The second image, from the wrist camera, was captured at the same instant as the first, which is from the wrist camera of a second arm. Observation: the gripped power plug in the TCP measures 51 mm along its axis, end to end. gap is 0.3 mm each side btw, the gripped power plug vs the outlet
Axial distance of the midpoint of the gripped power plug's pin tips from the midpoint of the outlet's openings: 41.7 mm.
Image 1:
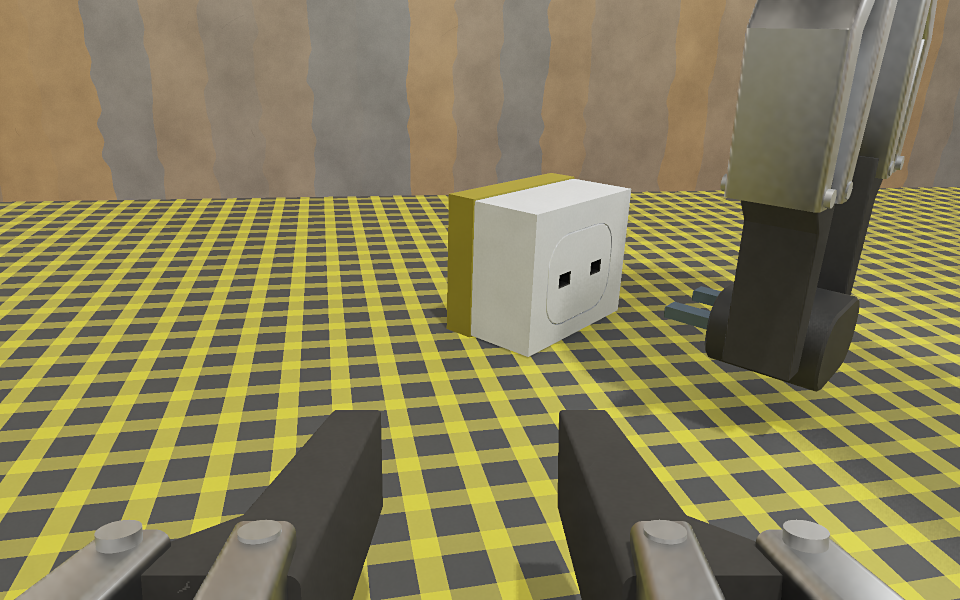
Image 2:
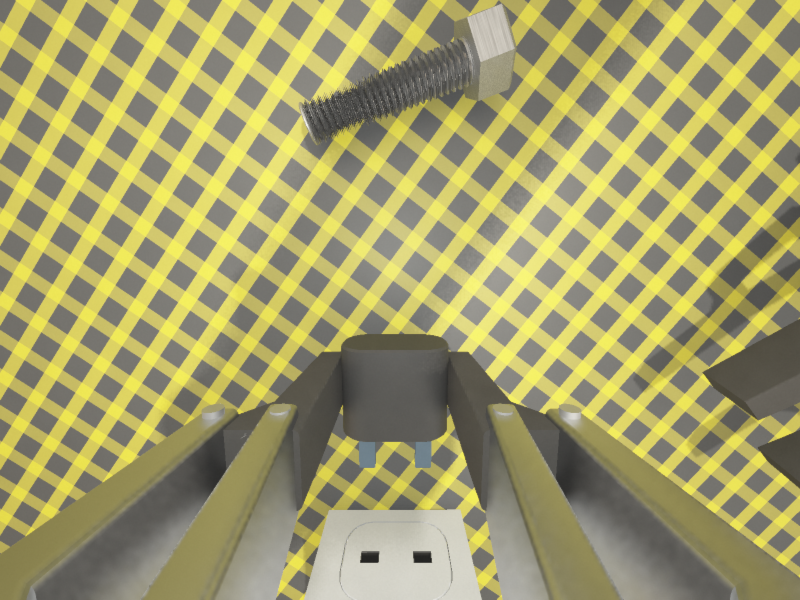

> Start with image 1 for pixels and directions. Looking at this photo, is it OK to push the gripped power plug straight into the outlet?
Yes. It's lined up and straight, so push it straight in.

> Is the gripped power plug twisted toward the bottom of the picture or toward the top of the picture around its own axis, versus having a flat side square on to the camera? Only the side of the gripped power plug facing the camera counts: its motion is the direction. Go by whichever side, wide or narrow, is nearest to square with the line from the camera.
down
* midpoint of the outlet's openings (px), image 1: (580, 273)
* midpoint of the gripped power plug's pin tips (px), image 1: (682, 300)
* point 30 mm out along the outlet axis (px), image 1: (651, 292)
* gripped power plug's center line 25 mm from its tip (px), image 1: (753, 320)
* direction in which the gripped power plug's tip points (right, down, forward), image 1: [-0.76, -0.26, 0.60]
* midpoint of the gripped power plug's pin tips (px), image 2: (395, 465)
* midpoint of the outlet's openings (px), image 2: (396, 556)
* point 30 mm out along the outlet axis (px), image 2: (395, 491)
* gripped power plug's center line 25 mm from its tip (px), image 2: (395, 406)
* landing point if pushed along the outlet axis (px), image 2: (395, 556)
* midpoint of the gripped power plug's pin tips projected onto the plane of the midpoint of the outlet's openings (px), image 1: (580, 273)
